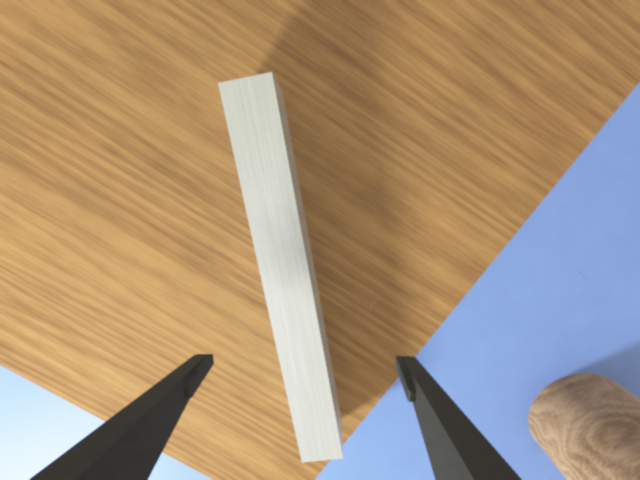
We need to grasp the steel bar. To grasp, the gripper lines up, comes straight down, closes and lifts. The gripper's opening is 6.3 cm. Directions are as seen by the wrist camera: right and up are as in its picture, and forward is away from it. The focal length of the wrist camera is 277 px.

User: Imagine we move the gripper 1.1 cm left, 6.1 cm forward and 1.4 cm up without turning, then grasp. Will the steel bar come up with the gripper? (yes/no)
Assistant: yes

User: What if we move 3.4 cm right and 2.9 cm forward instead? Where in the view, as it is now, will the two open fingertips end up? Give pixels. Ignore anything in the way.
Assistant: [313, 330] and [454, 331]

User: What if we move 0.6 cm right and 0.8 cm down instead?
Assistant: [231, 381] and [413, 384]
